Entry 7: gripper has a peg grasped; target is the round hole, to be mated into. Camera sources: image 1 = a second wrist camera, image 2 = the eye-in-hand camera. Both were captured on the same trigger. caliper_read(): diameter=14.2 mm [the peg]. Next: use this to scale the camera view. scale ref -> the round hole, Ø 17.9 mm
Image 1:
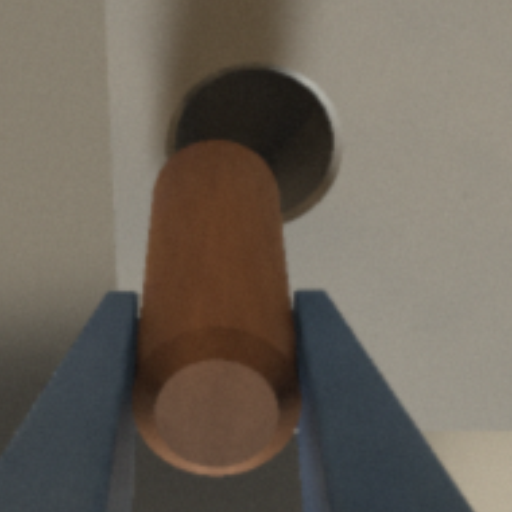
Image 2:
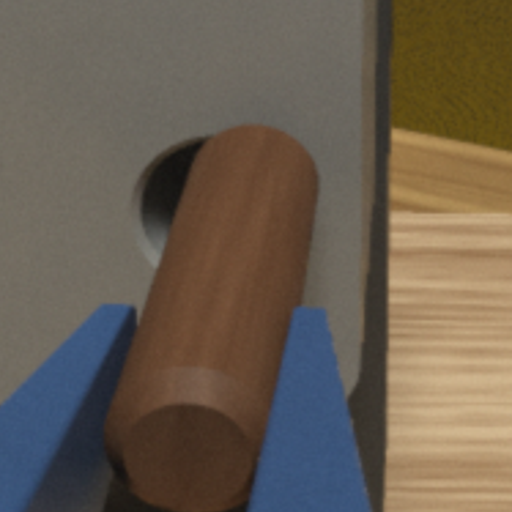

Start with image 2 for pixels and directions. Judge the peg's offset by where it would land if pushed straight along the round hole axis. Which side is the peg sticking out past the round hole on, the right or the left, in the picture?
right
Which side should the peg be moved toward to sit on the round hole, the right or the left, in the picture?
left
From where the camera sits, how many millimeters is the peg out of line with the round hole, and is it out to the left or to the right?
2.8 mm, to the right
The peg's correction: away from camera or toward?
Away from the camera.
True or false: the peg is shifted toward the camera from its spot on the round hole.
True
